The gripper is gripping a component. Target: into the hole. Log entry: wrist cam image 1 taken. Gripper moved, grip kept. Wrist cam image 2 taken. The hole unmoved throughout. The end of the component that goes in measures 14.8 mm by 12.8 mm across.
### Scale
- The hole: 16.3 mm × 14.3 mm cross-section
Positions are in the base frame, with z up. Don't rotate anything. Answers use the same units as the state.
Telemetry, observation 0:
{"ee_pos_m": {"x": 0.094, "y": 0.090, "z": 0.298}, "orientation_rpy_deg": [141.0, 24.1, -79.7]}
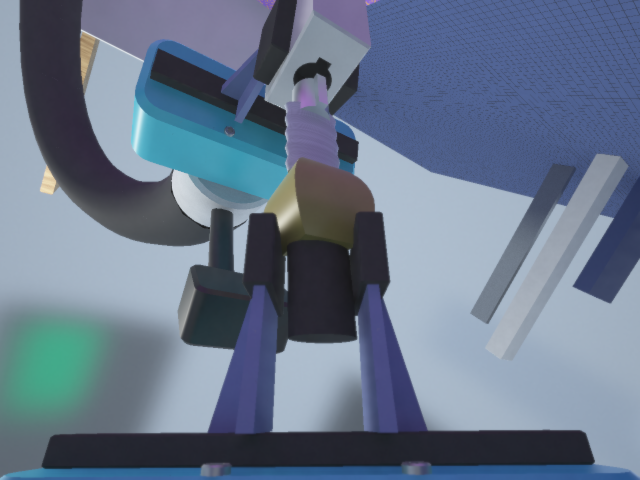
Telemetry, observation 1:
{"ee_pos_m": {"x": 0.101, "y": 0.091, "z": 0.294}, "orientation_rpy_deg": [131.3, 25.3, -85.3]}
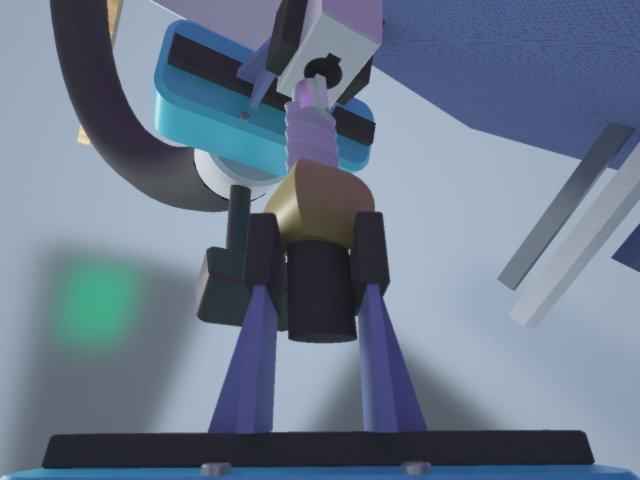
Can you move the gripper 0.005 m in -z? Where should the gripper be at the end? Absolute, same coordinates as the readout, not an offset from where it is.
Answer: {"x": 0.101, "y": 0.091, "z": 0.289}
